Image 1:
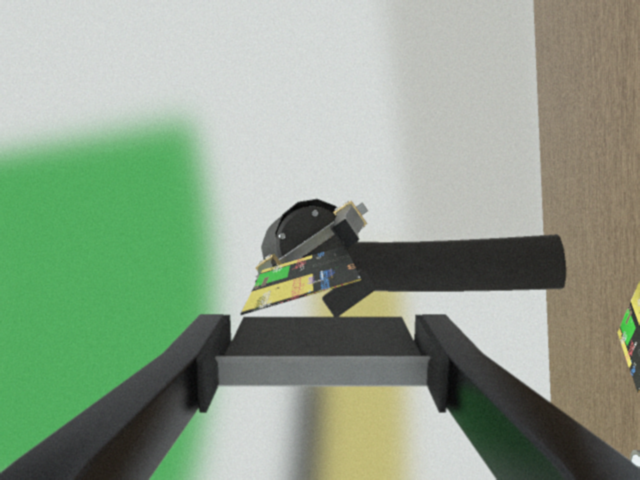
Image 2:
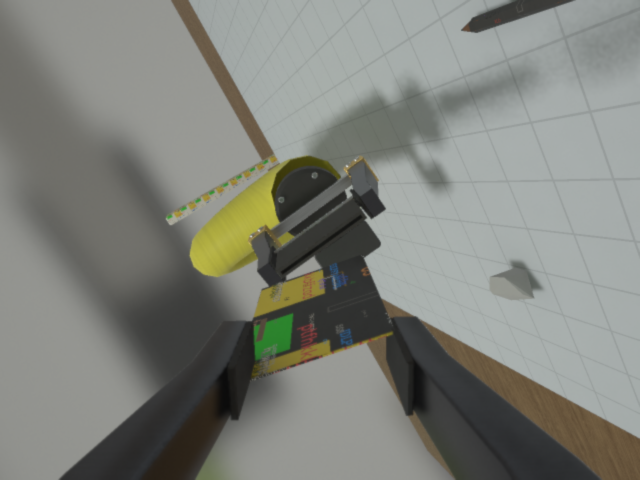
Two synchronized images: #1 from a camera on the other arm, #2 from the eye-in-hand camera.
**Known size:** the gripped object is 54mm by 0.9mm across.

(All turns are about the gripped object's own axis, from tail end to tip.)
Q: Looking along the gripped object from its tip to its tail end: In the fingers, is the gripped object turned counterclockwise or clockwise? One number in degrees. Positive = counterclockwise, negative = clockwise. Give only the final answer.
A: -18
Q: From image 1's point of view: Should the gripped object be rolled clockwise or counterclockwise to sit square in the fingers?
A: counterclockwise
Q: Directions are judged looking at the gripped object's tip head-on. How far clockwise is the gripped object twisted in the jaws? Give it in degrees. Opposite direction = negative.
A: 18
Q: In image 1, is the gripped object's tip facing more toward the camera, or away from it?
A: toward
